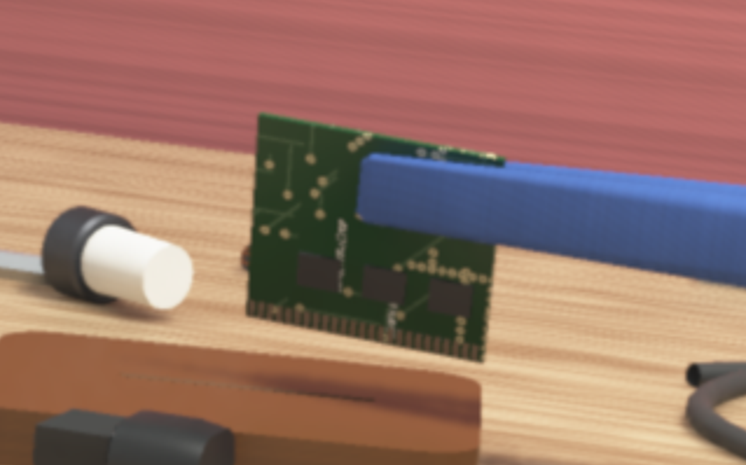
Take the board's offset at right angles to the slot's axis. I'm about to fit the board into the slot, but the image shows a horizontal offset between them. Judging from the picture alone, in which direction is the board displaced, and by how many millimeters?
Right, 23 mm.
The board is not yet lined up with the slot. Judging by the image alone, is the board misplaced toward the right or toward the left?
Toward the right
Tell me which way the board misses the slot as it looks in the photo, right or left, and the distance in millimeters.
Right, 23 millimeters
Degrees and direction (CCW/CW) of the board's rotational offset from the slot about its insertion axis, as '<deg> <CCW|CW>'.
14 CW
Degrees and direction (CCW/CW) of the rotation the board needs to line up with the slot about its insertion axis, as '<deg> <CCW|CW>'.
14 CCW
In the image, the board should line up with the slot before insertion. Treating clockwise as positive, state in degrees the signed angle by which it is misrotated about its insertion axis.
+14°
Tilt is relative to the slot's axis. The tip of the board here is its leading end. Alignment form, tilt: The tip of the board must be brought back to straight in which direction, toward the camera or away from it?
The tip must be brought back 15° toward the camera.
